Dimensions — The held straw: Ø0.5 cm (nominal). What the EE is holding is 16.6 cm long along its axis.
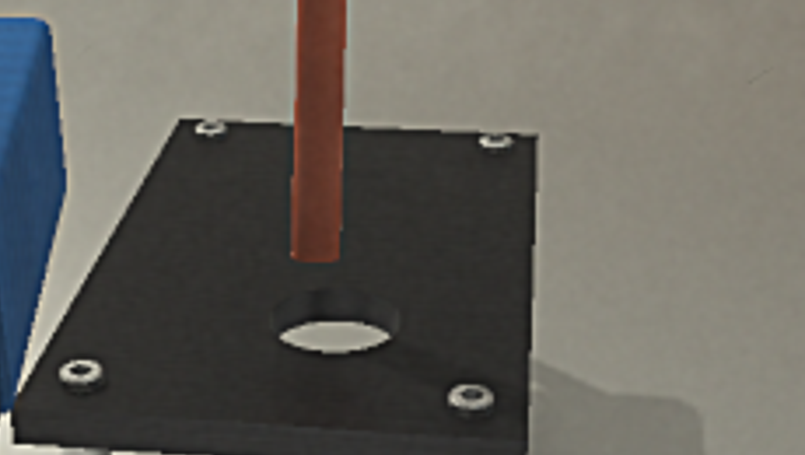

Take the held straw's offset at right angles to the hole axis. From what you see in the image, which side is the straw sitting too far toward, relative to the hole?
The left

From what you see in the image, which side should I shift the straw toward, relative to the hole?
The right

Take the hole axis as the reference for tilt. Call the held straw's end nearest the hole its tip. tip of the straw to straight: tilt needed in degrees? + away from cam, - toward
+10°

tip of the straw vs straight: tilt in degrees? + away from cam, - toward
-10°

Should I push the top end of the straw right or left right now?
Left

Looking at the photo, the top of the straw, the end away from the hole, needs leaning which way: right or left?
left
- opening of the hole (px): (335, 318)
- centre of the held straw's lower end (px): (315, 256)
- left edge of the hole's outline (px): (268, 319)
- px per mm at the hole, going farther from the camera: 4.5
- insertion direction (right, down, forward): [0.00, 0.93, 0.37]
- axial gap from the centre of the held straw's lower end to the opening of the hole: 7.0 mm
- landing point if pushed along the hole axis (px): (315, 315)
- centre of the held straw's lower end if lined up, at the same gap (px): (335, 259)
